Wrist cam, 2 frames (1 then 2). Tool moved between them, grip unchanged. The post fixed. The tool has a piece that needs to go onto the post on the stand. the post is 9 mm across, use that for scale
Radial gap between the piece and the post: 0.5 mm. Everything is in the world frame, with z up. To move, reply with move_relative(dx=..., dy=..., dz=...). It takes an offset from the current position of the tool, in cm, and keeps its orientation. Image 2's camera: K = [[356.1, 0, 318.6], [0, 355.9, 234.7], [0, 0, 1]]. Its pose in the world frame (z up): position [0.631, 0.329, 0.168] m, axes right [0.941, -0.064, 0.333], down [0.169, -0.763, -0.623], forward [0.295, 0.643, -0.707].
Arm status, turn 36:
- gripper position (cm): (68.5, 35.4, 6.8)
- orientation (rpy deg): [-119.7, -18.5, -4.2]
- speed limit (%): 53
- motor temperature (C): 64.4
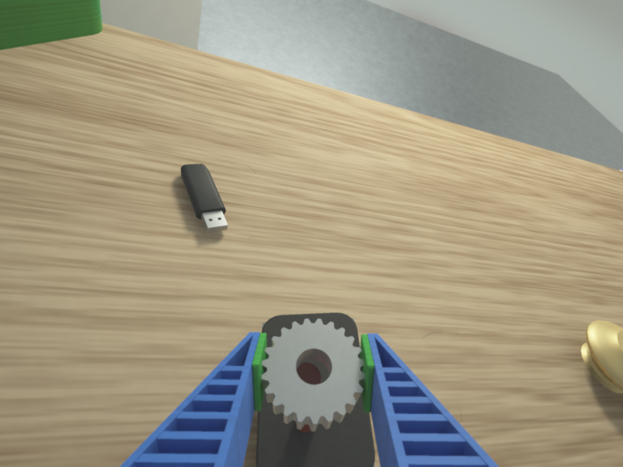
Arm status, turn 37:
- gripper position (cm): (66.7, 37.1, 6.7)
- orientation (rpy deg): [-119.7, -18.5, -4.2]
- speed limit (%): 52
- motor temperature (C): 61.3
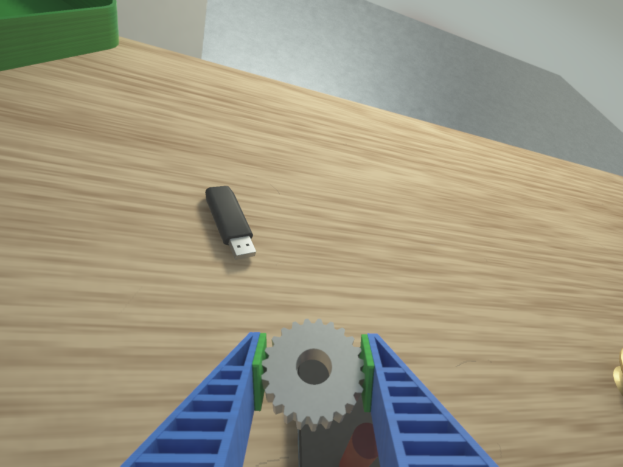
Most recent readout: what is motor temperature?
61.3 C
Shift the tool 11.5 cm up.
move_relative(dx=0.0, dy=0.0, dz=11.5)
